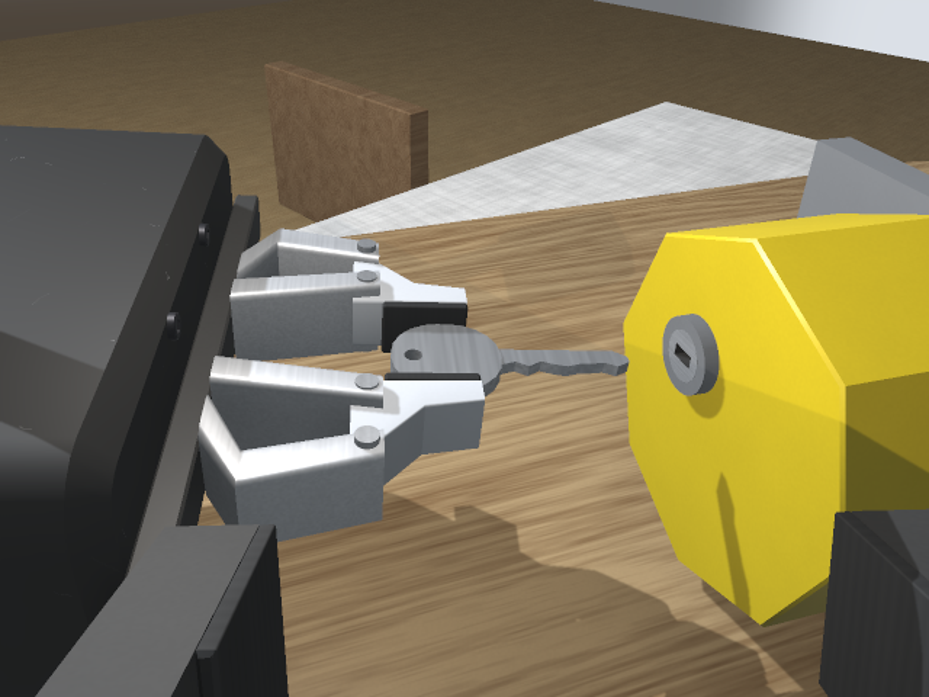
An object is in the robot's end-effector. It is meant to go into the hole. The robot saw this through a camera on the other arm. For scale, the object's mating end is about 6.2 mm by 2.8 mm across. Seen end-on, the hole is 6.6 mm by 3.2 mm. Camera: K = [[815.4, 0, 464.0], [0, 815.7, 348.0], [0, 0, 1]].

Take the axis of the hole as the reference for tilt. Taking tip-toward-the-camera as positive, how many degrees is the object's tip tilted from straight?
7 degrees
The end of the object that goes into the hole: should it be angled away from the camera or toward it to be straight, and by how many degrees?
Away from the camera, 7°
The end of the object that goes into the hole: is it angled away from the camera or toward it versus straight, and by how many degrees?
Toward the camera, 7°
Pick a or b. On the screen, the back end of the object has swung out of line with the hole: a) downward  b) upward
b
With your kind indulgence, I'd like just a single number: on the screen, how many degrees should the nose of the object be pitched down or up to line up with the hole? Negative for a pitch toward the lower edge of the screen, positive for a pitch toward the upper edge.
+9°
